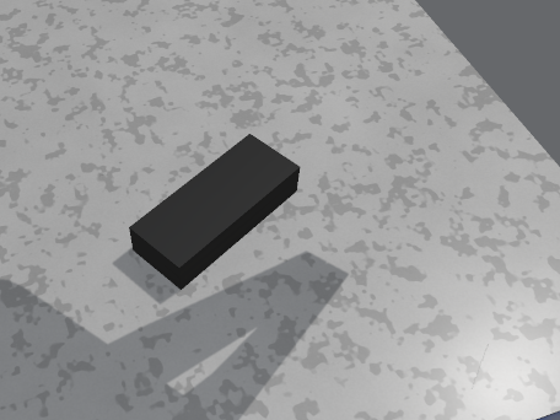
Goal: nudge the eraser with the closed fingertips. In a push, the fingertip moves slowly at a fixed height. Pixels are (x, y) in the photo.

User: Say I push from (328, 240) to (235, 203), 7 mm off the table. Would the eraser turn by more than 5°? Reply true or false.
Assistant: true
